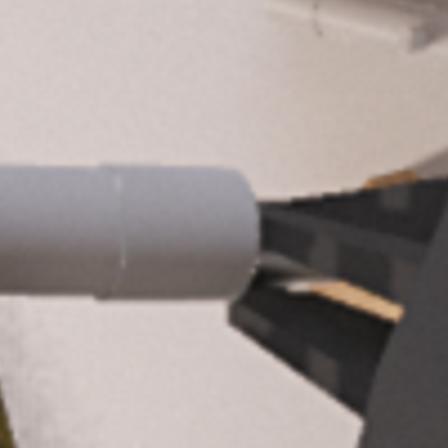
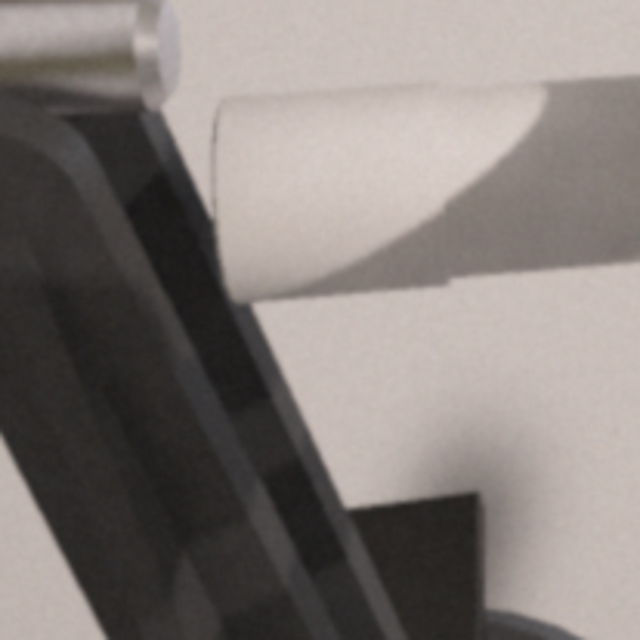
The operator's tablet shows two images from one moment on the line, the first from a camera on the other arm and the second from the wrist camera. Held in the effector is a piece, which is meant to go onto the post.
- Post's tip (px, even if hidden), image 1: [176, 261]
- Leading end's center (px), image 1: [231, 234]
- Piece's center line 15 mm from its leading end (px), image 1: [108, 232]
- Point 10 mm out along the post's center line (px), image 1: [101, 265]
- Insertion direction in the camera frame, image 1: [0.92, 0.01, 0.39]
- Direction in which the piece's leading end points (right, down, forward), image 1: [0.92, 0.06, 0.38]
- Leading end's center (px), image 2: [230, 199]
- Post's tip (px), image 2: [169, 47]
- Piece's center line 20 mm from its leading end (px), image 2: [497, 178]
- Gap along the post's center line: 1 mm
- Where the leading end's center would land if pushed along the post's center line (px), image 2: [223, 199]
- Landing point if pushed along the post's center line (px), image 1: [235, 234]
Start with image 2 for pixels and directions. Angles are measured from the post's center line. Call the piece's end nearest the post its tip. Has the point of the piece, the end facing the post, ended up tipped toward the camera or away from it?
Toward the camera
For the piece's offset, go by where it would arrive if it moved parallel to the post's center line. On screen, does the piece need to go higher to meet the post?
Yes
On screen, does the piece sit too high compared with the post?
No
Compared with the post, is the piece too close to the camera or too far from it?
Too far
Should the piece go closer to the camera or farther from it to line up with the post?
Closer
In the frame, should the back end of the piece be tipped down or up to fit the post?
down
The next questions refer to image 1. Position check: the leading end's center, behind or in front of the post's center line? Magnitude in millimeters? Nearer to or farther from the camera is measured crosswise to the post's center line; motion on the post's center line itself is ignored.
In front, 18 mm
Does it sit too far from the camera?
No.
